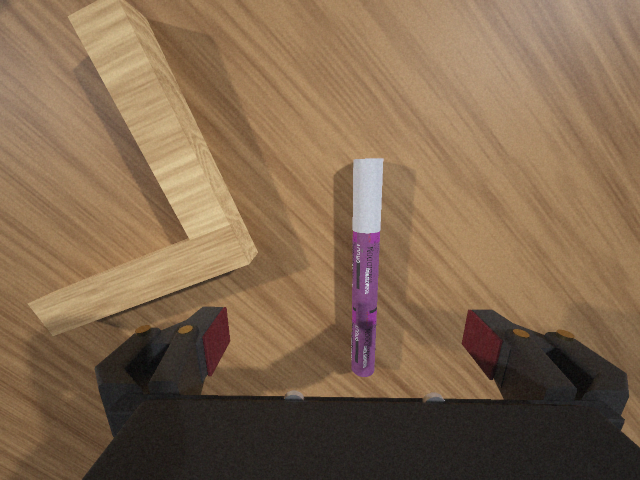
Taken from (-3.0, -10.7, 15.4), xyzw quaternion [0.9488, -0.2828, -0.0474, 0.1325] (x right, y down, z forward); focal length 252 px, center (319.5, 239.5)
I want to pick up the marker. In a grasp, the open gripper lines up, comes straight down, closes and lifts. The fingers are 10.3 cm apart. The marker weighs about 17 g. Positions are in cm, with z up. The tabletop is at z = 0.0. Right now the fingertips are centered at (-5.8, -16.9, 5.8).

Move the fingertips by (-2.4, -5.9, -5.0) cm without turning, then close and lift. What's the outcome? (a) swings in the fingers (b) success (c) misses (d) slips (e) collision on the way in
b

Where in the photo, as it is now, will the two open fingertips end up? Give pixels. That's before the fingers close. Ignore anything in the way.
(281, 359) and (429, 361)
